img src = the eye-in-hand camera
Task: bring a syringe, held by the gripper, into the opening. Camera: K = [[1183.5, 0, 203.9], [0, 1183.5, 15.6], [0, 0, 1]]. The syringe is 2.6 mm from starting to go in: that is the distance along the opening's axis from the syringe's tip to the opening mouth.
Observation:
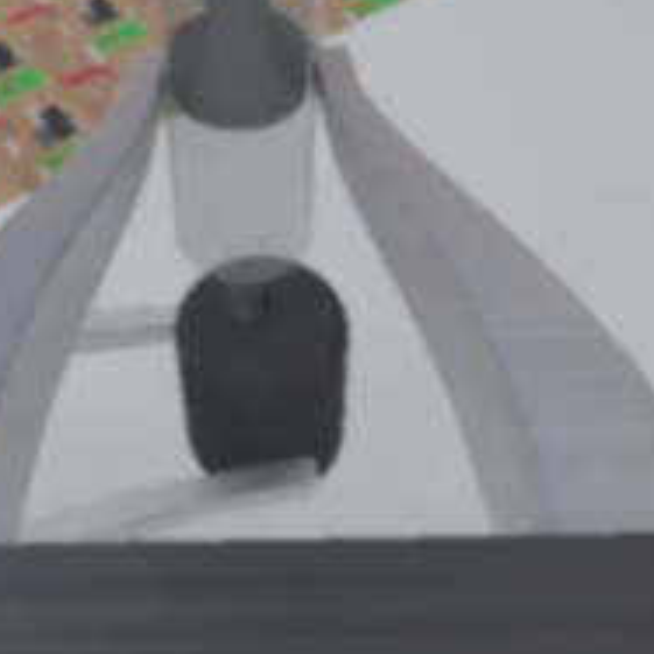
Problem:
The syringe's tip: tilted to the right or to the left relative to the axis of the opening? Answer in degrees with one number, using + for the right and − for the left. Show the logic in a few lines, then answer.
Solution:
Tip at (246, 307)
50 mm back along its center line: (238, 61)
If it were straight, that would be at (234, 83)
The difference has a component of 5.8 px to the right
At about 7.89 px/mm, that's 5.8 / 7.89 = 0.7 mm
Its tail end leans asin(0.7 / 50) = 1° that way, so its tip points to the left
Answer: -1
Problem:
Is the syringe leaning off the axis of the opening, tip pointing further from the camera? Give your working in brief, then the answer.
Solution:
If it were straight, the syringe would be seen about 33° from end-on
It's seen about 38° from end-on
Its tail end leans 38 - 33 = 5° further from the camera, so its tip points nearer to the camera
Answer: no
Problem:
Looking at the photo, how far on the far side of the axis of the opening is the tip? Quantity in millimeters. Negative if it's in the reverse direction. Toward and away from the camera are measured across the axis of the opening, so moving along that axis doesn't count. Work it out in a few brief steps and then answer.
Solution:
Tip at (246, 307), opening at (251, 297)
Gap along the axis ≈ 2.6 mm
Pushed straight in, it lands at (246, 317)
Its miss has a component of 19.6 px nearer to the camera
Scale that way ≈ 5.49 px/mm
Offset = 19.6 / 5.49 = 3.6 mm
Answer: -3.6
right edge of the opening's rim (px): (270, 296)
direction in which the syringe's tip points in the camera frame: [0.04, 0.78, 0.62]
